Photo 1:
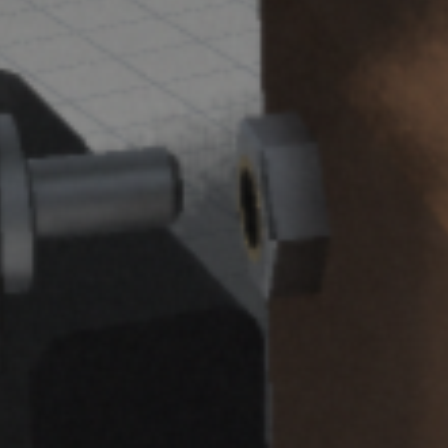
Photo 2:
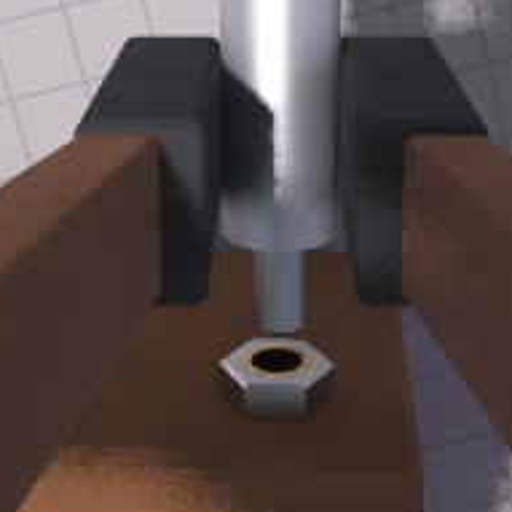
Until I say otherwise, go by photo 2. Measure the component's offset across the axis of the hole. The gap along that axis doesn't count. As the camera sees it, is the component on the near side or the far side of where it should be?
the near side
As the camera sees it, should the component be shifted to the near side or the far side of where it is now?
the far side
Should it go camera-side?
No.
